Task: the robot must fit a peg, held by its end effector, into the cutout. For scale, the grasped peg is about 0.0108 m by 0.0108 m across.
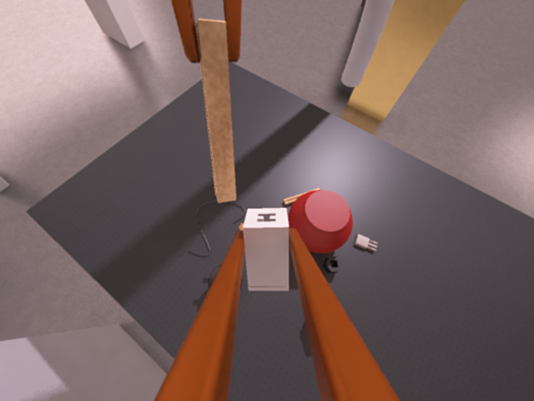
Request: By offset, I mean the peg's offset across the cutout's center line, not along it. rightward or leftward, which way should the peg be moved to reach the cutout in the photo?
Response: rightward
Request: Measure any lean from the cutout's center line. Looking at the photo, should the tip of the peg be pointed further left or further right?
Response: It should be pointed further right.
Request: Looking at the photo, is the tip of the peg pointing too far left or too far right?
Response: It's pointing too far left.
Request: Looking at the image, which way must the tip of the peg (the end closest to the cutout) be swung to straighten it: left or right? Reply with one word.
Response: right
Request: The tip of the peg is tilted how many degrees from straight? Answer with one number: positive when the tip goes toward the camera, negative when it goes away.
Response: -9.4°
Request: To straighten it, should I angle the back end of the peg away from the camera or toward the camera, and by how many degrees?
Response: Away from the camera, 9.4 degrees
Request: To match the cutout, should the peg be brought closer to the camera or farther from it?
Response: Closer
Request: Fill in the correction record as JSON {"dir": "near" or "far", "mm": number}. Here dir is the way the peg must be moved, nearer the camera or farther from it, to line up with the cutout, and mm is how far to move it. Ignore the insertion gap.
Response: {"dir": "near", "mm": 7.8}
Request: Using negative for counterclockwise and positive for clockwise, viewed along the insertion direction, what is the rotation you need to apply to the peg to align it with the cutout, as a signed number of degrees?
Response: +20.9°
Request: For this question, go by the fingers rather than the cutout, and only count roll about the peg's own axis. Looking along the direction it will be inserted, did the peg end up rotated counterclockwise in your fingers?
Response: Yes
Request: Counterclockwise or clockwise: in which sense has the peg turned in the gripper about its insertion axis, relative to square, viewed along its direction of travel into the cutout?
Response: Counterclockwise
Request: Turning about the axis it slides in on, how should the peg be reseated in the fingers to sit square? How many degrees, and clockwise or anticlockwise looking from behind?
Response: 13.9 degrees clockwise
